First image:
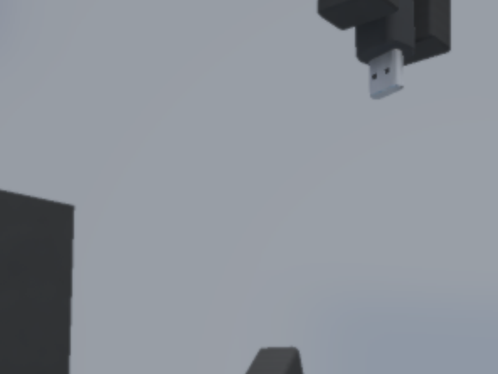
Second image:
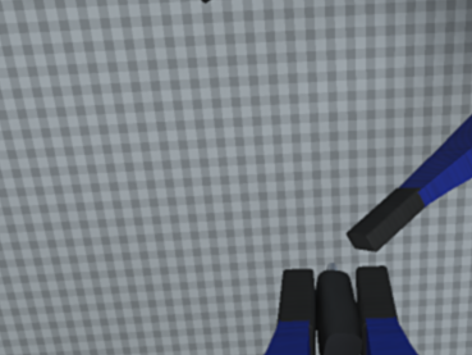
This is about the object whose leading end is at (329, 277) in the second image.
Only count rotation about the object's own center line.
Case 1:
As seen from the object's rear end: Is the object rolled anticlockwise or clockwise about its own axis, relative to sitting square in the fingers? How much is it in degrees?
Clockwise, 11°
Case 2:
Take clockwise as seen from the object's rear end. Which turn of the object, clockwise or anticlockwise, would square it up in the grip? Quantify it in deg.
Anticlockwise, 11°
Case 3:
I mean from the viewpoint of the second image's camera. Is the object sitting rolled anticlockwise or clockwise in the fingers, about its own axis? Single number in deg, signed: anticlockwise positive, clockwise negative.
-11
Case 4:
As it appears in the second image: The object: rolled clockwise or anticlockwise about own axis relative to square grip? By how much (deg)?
Clockwise, 11°
